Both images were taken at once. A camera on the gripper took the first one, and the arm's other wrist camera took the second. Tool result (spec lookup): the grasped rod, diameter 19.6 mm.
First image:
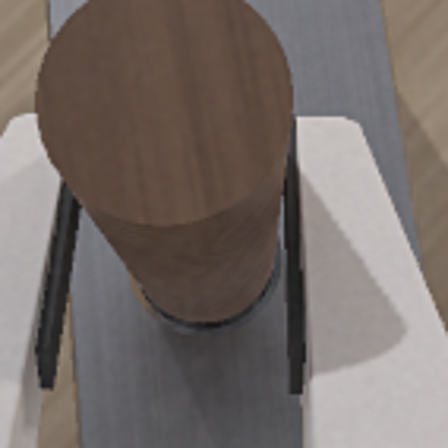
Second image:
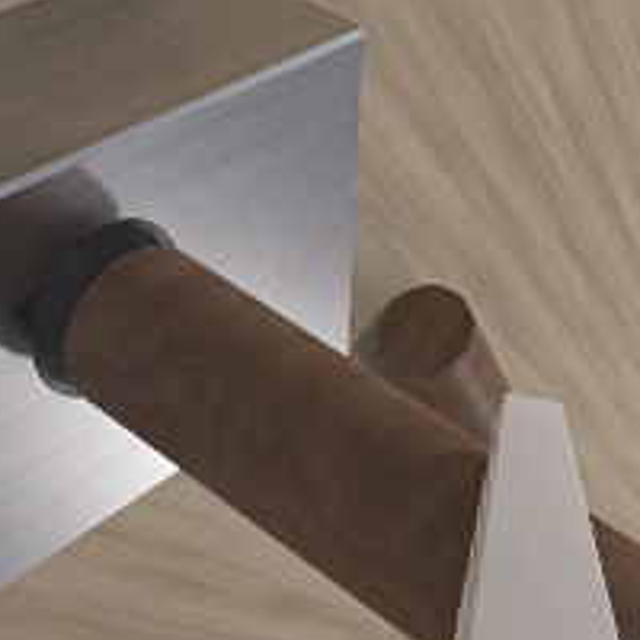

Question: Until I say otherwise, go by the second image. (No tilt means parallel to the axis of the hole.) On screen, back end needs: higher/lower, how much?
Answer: Higher, 2°
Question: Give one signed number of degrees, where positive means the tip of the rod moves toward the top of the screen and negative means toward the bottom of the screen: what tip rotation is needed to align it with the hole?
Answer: -2
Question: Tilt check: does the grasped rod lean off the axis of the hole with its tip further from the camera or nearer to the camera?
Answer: Further
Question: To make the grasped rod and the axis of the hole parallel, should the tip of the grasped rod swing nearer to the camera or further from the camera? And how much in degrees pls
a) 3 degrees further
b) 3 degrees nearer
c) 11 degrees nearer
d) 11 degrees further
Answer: b
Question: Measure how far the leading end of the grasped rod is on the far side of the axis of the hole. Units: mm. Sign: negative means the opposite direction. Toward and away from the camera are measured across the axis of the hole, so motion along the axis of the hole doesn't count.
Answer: 0.0
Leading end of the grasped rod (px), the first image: (203, 250)
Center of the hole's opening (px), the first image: (203, 257)
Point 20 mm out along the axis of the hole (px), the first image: (199, 224)
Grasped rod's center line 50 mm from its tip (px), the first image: (183, 175)
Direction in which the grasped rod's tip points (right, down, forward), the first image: [0.04, 0.22, 0.97]
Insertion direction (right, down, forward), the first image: [0.03, 0.29, 0.96]
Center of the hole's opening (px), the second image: (109, 310)
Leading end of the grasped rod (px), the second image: (139, 328)
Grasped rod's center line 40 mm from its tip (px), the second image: (406, 512)
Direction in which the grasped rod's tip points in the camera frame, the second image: [-0.77, -0.52, 0.37]
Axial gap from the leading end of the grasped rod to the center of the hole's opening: 4.6 mm
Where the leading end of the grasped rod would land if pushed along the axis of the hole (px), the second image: (109, 310)
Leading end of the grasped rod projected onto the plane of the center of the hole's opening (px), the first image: (204, 257)
